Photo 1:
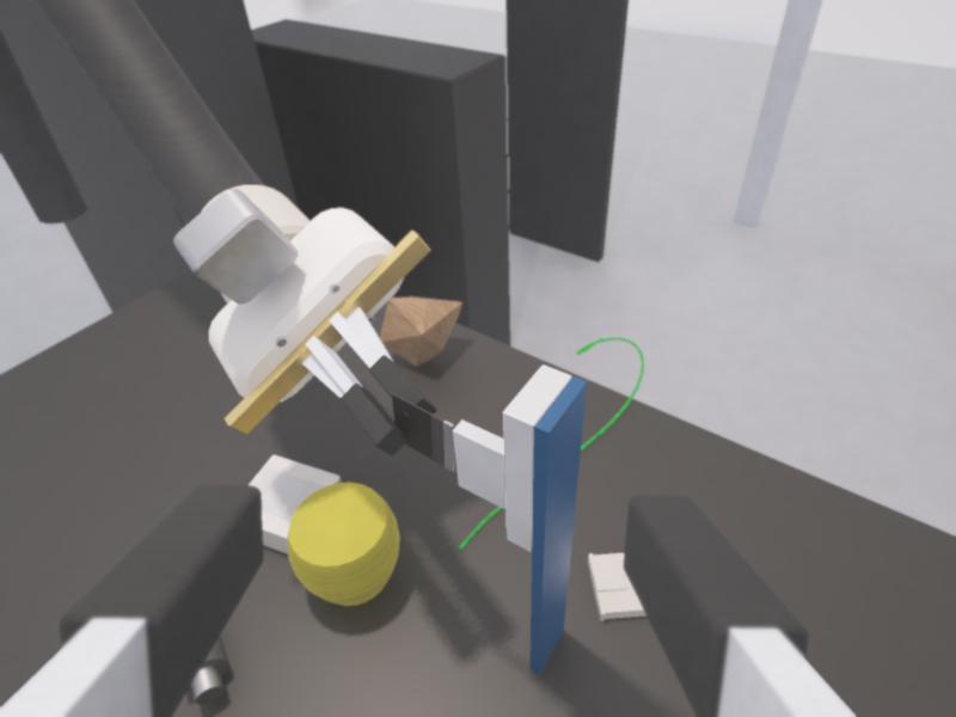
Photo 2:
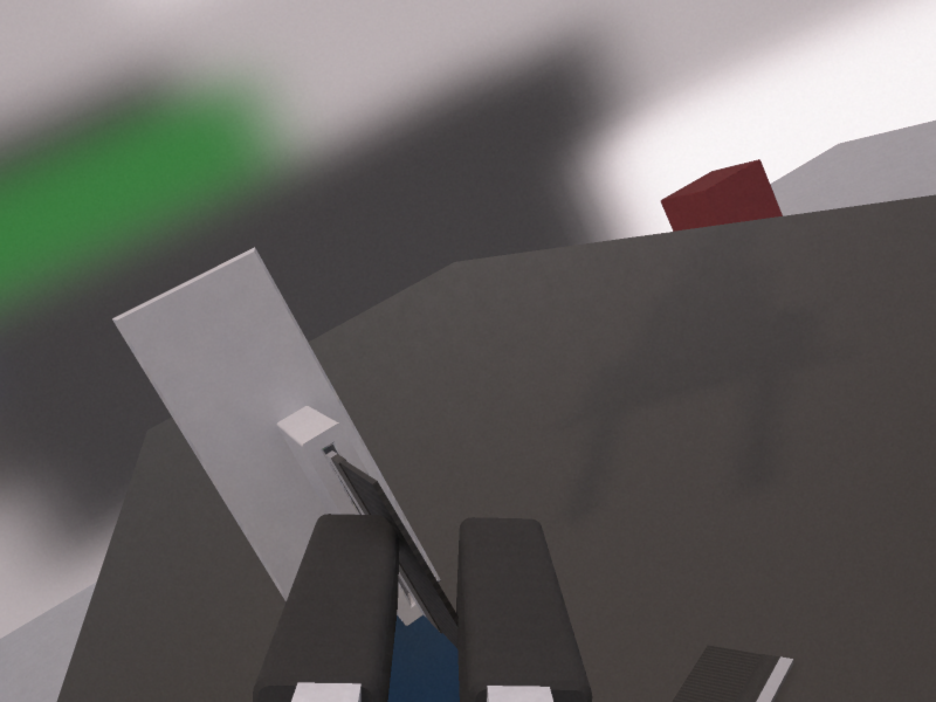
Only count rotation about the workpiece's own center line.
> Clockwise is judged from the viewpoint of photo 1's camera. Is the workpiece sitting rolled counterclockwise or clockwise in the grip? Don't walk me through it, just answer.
clockwise
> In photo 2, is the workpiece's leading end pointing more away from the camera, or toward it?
away
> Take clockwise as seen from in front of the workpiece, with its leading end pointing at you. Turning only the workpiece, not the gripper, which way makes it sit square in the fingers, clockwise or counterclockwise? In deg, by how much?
33° counterclockwise
